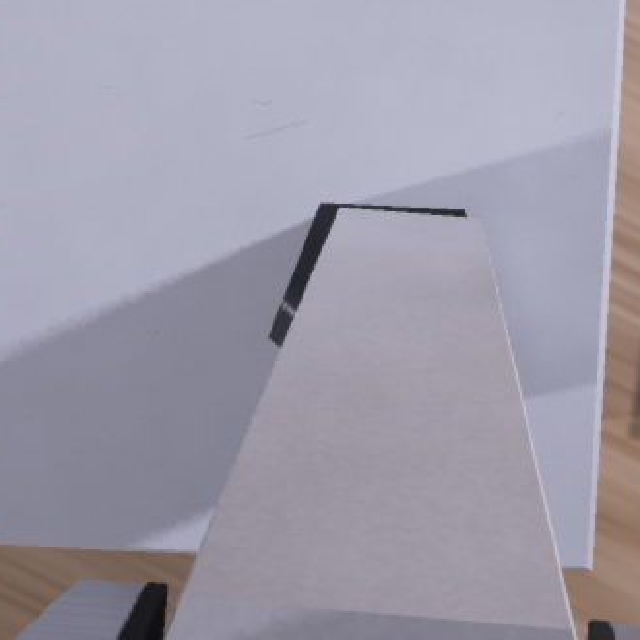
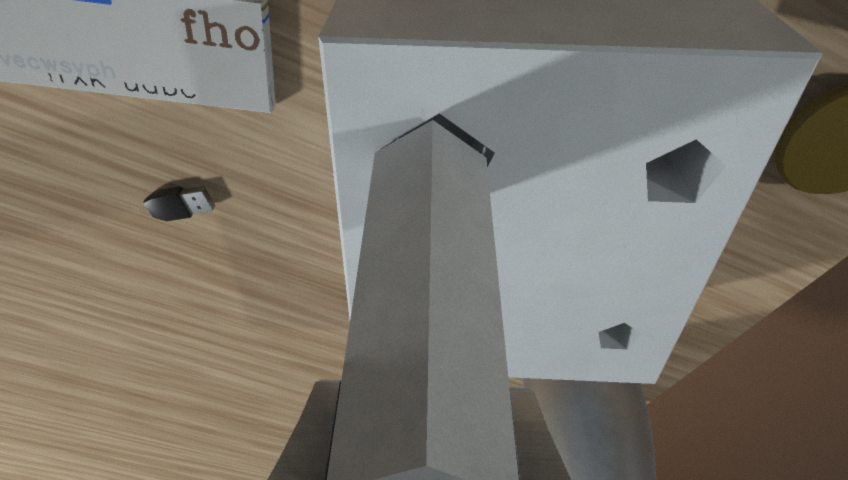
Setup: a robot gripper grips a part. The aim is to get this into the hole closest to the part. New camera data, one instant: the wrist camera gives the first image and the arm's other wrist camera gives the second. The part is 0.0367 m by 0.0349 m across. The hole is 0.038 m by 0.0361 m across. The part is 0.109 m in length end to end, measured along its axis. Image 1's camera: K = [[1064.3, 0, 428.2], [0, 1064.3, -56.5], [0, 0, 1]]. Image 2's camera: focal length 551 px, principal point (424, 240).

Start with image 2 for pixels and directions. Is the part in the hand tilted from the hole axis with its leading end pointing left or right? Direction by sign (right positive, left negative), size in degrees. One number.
-1.2
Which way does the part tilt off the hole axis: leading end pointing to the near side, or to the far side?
Near side
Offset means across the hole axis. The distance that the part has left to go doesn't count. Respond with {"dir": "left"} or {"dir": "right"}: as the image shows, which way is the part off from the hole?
{"dir": "left"}
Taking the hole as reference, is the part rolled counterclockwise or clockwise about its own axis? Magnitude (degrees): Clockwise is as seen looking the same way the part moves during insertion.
1.6° clockwise
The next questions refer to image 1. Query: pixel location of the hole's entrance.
(387, 305)
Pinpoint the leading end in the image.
(402, 311)
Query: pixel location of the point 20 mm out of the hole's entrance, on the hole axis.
(384, 355)
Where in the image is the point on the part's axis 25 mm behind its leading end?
(397, 367)
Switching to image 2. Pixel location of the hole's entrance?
(437, 166)
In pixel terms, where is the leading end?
(429, 169)
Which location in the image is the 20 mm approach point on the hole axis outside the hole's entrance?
(435, 202)
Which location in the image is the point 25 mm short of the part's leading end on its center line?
(428, 219)
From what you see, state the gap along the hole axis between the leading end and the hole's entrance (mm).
2
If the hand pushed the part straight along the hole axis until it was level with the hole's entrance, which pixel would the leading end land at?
(429, 165)
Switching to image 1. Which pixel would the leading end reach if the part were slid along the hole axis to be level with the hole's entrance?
(402, 306)
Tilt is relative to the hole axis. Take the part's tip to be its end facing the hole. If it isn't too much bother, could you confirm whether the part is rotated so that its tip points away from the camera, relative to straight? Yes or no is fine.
Yes
